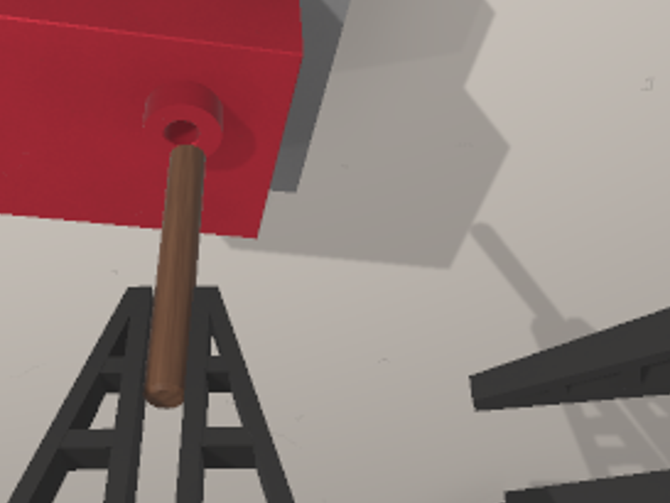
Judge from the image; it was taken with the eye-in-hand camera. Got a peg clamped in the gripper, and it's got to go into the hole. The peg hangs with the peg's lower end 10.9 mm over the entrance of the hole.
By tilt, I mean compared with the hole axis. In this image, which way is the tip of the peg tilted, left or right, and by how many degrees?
Right, 2 degrees

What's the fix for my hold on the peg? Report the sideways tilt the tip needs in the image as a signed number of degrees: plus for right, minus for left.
-2°

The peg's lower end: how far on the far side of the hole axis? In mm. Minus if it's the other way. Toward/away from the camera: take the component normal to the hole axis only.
-5.7

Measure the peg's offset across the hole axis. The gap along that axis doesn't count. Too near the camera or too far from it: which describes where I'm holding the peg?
Too near the camera.

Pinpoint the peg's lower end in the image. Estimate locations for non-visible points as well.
[188, 154]

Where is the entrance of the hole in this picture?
[182, 134]

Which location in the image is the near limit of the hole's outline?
[182, 121]

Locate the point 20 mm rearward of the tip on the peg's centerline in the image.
[179, 247]

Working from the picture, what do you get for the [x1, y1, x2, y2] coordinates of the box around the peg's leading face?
[174, 144, 202, 164]

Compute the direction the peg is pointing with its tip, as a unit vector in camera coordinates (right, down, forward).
[0.00, -0.72, 0.70]

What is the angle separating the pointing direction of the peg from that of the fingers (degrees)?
0

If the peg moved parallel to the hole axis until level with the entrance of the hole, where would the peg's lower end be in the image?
[190, 111]

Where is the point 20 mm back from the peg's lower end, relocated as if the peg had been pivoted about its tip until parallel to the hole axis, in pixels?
[183, 246]
